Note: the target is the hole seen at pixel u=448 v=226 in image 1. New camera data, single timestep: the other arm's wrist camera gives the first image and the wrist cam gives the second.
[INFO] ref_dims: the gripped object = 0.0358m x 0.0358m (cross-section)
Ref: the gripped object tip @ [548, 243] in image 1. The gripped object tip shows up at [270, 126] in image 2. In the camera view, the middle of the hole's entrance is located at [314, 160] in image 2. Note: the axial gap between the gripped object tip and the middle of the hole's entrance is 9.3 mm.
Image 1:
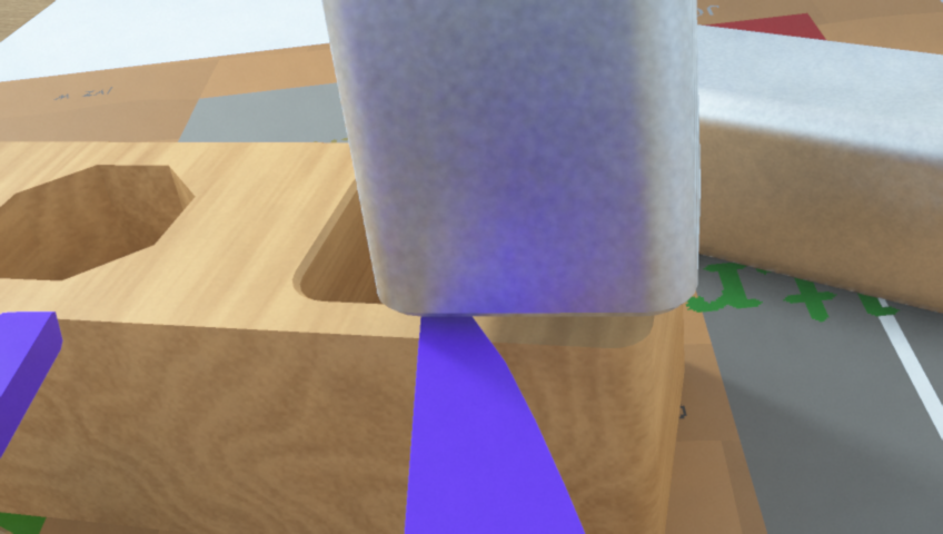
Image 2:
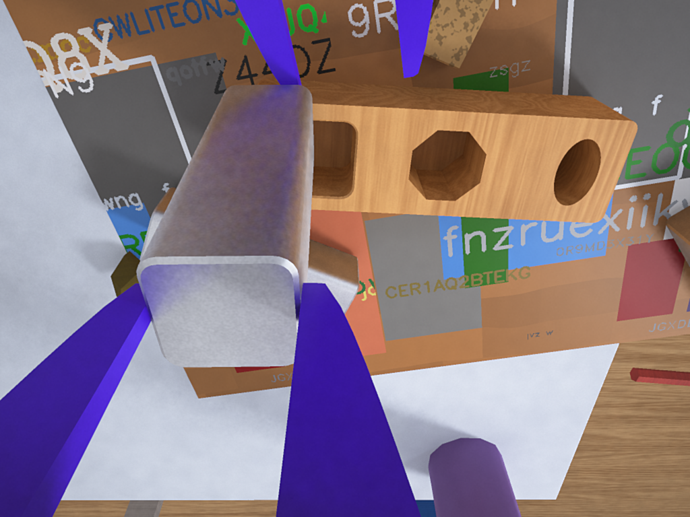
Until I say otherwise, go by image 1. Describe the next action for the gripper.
Tilt the gripped object's tail end 5° nearer to the camera, pivoting on its leading end. Turn it 3° clockwise, as seen from its tail end. Move the gripped object 1.29 cm to the left and 2.20 cm further from the camera. Then push it straight in.
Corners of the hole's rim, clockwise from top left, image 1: [369, 163], [591, 165], [549, 307], [285, 295]
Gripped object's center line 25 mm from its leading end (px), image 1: [528, 43]
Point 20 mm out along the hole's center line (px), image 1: [427, 100]
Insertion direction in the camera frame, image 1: [0.12, 0.82, 0.56]
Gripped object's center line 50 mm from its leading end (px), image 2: [257, 184]
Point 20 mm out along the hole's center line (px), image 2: [313, 177]
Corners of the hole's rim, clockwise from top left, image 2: [274, 118], [357, 123], [351, 198], [276, 194]
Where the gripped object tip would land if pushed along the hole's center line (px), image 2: [273, 120]
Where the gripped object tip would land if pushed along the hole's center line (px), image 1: [555, 304]
